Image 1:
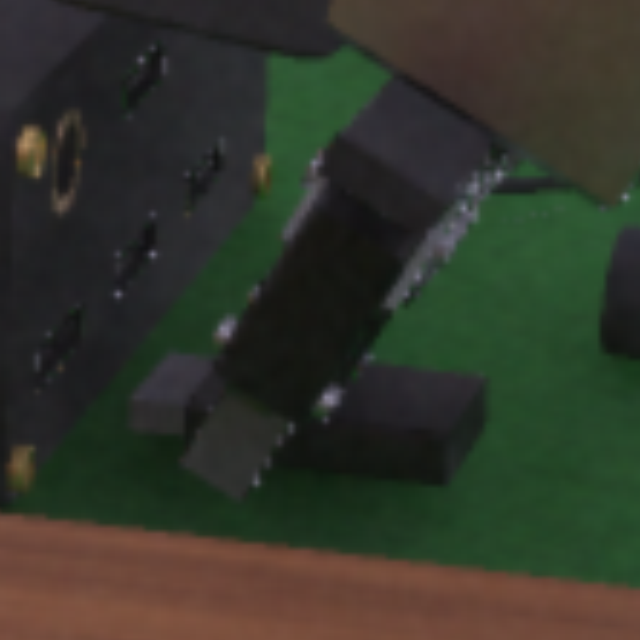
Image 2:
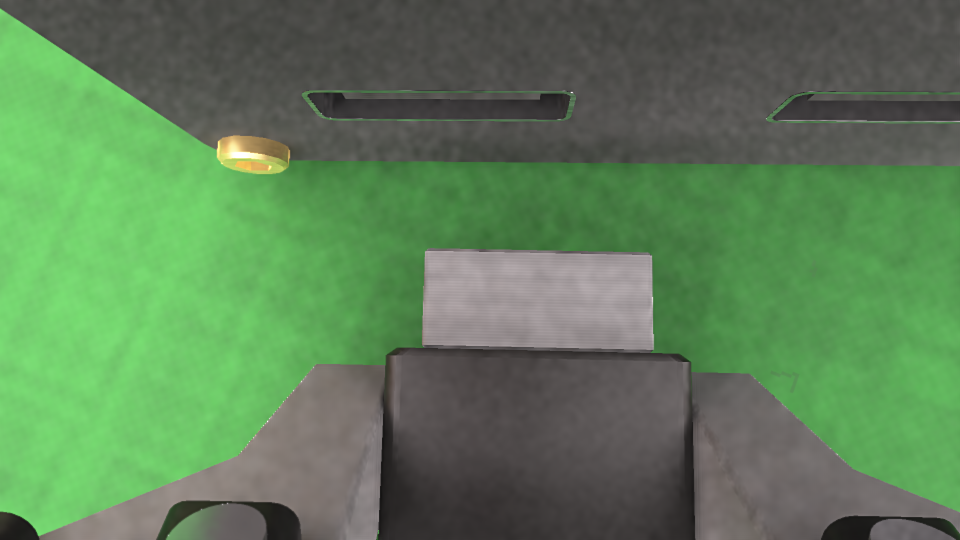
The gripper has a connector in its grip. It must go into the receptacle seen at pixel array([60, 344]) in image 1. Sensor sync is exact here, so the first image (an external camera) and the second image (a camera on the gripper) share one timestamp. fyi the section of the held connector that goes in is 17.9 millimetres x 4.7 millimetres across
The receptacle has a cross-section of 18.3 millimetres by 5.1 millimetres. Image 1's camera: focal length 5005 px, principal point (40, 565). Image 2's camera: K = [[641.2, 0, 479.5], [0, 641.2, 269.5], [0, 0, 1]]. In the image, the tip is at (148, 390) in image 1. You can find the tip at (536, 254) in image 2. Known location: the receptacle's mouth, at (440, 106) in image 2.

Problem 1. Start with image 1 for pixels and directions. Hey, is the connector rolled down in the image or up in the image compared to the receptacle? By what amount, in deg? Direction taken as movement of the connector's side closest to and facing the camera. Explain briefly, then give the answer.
Across its tip, its midline runs from (147, 407) to (149, 373)
Matched to the receptacle, that would run from (148, 407) to (148, 373)
So it's rolled about 2° up in the image
Answer: Up, 2°
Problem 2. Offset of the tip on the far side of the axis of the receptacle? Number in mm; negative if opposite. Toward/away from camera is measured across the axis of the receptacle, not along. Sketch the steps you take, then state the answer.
Image 1: tip at (148, 390), receptacle at (60, 344)
Image 2: tip at (536, 254), receptacle at (440, 106)
Let g be the gap along the axis, d the offset away from image 1's camera, and s the offset downward in image 1
s ≈ 4.2 mm
In image 1 it looks 11.8 mm out along the axis: 0.96 g + 0.26 d = 11.8
In image 2 it looks 8.2 mm across the axis (right is positive): 0.96 d - 0.28 s = 8.2
Solving: g = 9.6 mm, d = 9.8 mm
Answer: +9.8
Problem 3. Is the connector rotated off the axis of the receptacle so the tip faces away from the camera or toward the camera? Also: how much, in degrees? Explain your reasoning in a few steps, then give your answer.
If it were straight, the connector would be seen about 76° from end-on
It's seen about 76° from end-on
Its back end leans 76 - 76 = 0°
Answer: 0°
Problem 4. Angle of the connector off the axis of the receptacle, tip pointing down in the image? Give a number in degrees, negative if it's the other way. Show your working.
Tip at (148, 390)
30 mm back along its center line: (380, 420)
If it were straight, that would be at (379, 423)
The difference has a component of 3.6 px up in the image
At about 7.98 px/mm, that's 3.6 / 7.98 = 0.5 mm
Its back end leans asin(0.5 / 30) = 1° that way, so its tip points down in the image
Answer: +1
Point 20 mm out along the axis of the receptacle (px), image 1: (215, 366)
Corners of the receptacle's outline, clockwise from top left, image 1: (82, 301), (81, 338), (37, 389), (39, 351)
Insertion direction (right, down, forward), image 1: [-0.95, -0.15, 0.26]
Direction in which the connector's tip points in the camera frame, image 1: [-0.95, -0.13, 0.27]
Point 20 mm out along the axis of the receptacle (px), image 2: (432, 387)
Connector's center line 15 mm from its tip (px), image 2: (534, 443)
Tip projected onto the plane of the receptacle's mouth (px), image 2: (537, 140)
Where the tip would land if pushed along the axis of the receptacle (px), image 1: (75, 380)
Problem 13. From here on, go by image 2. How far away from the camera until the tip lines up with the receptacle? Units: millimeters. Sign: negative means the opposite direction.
-7.3
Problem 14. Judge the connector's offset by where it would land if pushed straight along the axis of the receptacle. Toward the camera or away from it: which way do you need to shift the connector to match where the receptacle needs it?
Toward
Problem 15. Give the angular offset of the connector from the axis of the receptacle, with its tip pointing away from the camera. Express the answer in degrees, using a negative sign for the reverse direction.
+1
